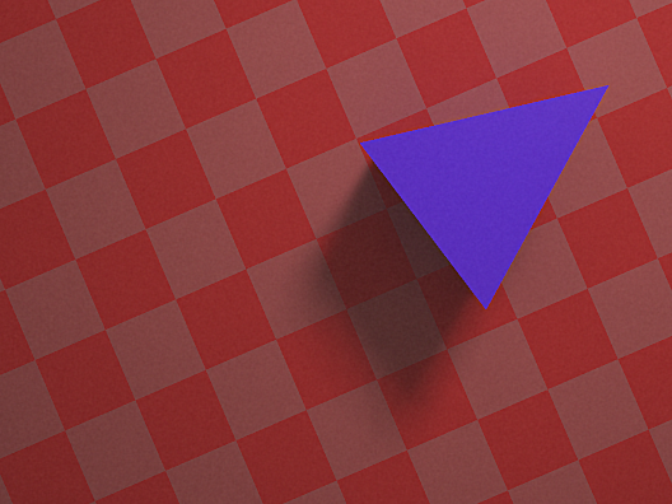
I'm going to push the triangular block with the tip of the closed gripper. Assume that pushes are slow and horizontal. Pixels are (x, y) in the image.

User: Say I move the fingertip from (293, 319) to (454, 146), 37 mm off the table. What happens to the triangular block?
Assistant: It slides, and turns clockwise by about 35° (seen from above).
